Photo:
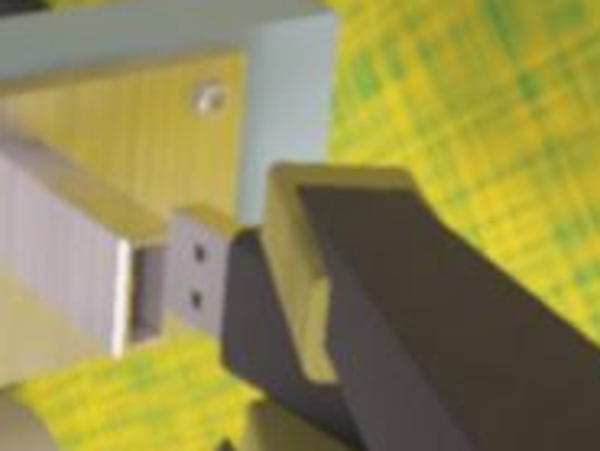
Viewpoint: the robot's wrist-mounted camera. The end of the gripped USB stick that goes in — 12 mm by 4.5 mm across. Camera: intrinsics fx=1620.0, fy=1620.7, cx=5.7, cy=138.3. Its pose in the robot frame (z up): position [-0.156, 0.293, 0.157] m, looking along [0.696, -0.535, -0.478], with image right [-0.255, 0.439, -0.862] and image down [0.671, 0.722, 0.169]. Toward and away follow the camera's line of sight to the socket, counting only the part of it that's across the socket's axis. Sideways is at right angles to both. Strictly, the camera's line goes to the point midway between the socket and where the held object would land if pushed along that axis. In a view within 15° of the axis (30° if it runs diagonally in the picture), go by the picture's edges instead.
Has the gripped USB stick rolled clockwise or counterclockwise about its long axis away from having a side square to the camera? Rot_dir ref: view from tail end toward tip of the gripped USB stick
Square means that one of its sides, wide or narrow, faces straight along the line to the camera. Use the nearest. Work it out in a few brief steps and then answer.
Across its tip, its midline runs from (178, 305) to (185, 203)
Square to the camera, that would run from (155, 303) to (208, 207)
So it's rolled about 32° counterclockwise
Final answer: Counterclockwise
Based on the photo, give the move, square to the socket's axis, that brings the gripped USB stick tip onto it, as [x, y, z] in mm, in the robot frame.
[6.3, 3.2, 0.4]
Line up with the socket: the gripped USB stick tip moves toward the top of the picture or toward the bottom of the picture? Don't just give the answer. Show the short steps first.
Tip at (182, 255), socket at (147, 293)
Gap along the axis ≈ 5.3 mm
Pushed straight in, it lands at (154, 236)
Its miss has a component of 50.6 px toward the top of the picture
Scale that way ≈ 8.86 px/mm
Offset = 50.6 / 8.86 = 5.7 mm
Final answer: Down
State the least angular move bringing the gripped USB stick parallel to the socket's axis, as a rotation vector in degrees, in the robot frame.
[1, 1, -3]
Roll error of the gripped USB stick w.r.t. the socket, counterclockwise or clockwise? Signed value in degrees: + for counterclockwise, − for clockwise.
-3
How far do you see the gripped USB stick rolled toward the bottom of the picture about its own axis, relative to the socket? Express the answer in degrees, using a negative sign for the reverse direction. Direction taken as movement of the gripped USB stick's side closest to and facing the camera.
-3
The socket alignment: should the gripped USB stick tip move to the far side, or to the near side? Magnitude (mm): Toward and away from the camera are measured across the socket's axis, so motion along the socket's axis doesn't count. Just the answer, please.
4.2 mm to the far side
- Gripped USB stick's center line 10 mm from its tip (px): (240, 287)
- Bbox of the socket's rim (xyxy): [126, 240, 168, 346]
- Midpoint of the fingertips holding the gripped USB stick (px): (323, 324)
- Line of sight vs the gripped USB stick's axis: 44°
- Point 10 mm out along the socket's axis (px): (200, 331)
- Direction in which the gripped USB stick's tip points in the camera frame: [-0.53, -0.28, 0.80]
